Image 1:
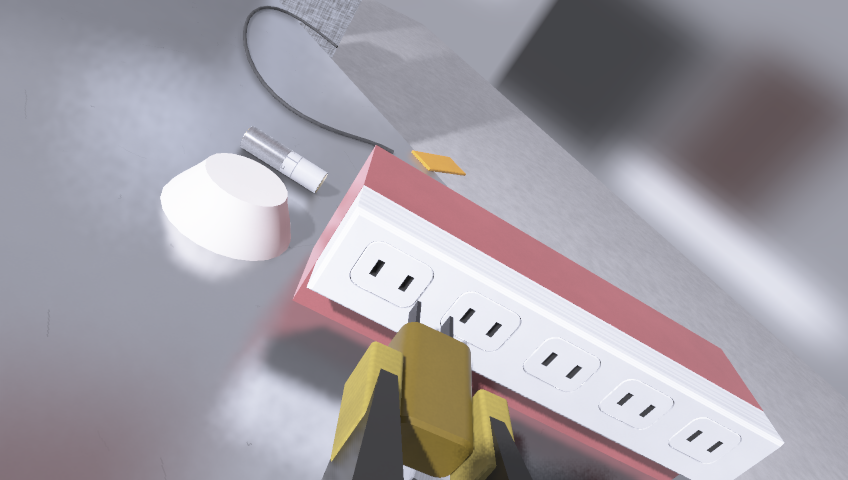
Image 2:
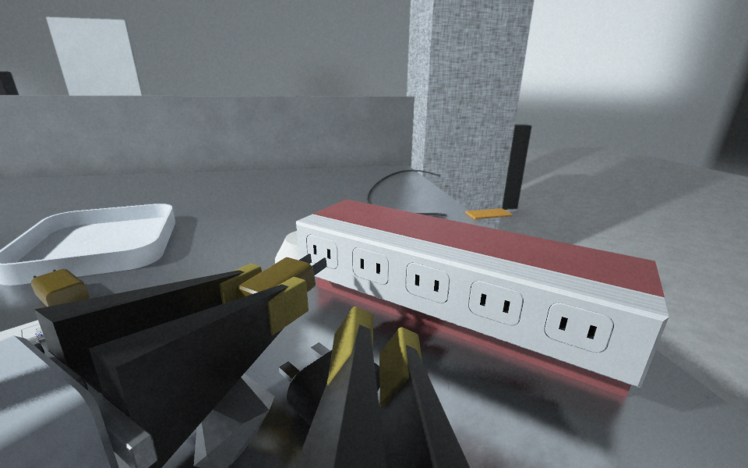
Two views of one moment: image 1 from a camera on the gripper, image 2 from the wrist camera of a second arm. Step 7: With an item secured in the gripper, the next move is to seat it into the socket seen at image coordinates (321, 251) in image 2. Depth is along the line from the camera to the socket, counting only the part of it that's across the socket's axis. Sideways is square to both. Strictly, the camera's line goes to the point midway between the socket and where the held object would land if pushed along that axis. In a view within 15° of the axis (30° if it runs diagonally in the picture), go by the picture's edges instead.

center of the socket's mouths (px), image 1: (391, 275)
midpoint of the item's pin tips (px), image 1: (431, 314)
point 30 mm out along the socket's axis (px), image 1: (384, 325)
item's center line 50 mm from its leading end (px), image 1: (423, 434)
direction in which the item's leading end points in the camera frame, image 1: [0.06, -0.53, 0.84]
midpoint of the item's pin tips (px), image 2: (318, 259)
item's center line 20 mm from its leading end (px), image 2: (297, 274)
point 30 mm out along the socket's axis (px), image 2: (292, 268)
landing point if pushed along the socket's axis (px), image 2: (337, 248)
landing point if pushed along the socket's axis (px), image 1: (432, 281)
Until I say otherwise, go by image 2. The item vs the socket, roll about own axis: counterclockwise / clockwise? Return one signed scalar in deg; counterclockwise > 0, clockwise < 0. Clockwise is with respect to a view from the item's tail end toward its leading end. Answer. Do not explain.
+2
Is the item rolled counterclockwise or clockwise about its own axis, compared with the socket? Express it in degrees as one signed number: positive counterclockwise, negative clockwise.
+2
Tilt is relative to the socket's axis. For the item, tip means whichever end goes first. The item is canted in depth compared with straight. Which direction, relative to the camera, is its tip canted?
Toward the camera
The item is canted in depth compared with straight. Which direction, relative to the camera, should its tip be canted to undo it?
Away from the camera
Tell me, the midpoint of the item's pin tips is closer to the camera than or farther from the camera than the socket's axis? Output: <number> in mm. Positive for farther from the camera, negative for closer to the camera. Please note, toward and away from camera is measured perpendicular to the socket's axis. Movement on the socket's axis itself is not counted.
-15.1
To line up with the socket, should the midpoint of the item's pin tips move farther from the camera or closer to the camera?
farther
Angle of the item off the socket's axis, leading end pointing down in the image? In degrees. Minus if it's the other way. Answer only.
-3
